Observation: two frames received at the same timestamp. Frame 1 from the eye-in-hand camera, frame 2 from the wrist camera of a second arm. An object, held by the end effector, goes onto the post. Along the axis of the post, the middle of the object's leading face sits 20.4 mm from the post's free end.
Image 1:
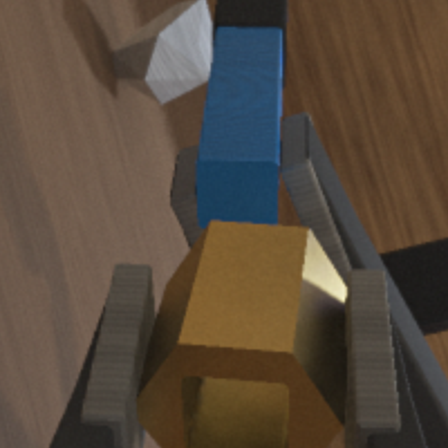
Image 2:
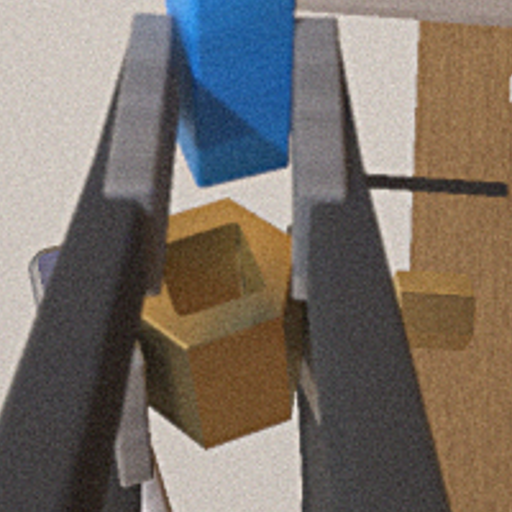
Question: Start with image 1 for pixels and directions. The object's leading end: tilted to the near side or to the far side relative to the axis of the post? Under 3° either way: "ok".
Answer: ok
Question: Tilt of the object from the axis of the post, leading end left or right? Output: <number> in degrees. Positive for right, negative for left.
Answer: 4.7
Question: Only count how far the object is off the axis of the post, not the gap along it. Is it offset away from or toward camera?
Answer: Away
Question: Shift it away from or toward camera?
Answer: Toward
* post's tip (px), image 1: (237, 195)
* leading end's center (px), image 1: (259, 290)
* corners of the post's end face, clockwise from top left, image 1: (195, 159), (278, 161), (277, 230), (198, 228)
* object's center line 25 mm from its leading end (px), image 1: (236, 413)
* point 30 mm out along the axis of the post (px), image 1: (226, 318)
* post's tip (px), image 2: (229, 145)
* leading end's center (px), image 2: (208, 267)
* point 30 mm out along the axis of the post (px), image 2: (230, 290)
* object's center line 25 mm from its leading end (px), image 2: (223, 368)
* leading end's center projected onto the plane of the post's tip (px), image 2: (206, 165)
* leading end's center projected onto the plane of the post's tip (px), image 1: (263, 210)
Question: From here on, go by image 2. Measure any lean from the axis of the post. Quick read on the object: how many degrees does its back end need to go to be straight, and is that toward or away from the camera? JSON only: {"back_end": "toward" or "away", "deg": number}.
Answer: {"back_end": "toward", "deg": 1.7}
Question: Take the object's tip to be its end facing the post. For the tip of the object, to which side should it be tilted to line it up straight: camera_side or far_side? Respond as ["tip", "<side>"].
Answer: ["tip", "far_side"]
